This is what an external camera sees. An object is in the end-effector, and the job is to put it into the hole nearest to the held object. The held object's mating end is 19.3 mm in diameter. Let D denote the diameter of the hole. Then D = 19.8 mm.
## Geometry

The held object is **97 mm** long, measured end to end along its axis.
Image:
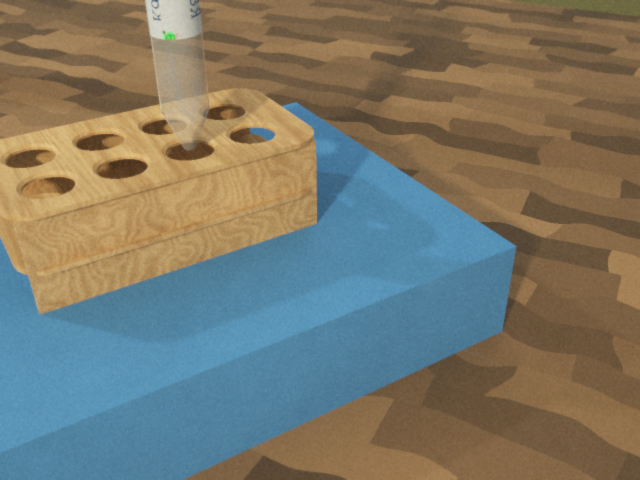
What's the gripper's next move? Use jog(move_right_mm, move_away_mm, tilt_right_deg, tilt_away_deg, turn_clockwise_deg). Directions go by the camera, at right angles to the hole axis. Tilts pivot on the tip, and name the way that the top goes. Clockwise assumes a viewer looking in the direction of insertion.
jog(0.0, 0.0, 0, 0, 0)
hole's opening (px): (189, 148)
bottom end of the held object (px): (189, 147)
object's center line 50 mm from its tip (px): (175, 26)
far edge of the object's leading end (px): (189, 145)
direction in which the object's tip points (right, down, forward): [0.01, 0.84, 0.55]
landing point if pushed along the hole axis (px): (189, 148)
